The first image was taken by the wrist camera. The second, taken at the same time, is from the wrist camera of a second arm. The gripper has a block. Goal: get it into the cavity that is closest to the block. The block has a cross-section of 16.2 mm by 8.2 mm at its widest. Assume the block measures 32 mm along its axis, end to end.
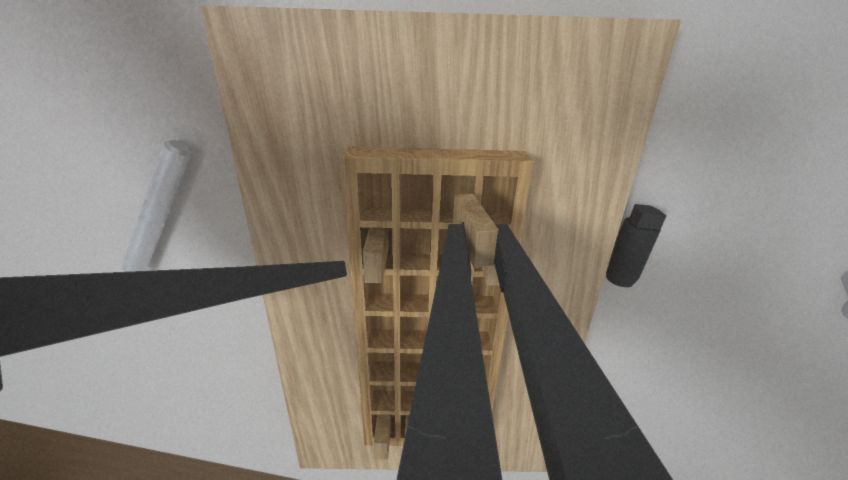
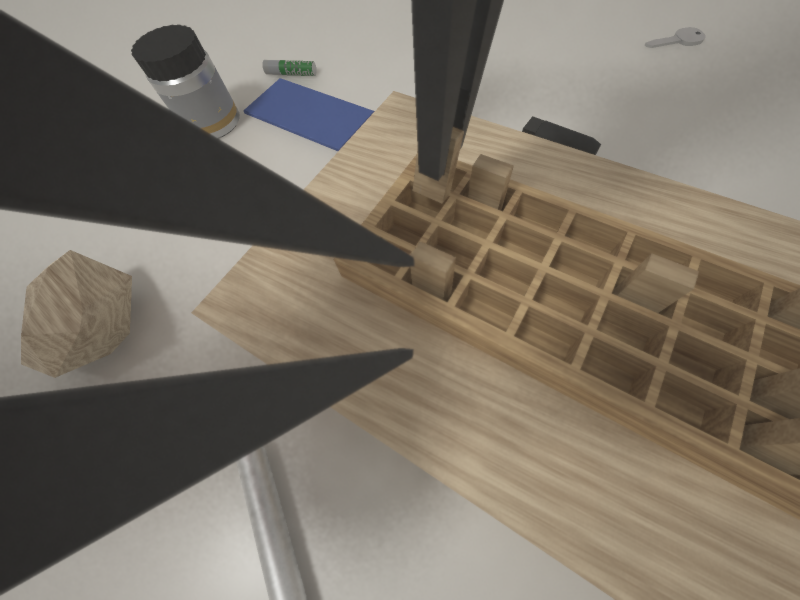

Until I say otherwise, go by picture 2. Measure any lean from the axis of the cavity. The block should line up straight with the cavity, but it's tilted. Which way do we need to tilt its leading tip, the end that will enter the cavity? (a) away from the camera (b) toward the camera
a
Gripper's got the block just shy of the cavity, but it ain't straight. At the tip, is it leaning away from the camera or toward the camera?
Toward
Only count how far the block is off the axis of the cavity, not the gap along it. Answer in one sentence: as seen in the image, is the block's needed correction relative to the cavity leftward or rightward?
Its needed correction is leftward.
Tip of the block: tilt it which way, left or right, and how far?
8° to the right
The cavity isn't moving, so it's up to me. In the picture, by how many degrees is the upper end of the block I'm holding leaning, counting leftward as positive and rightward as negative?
-8°
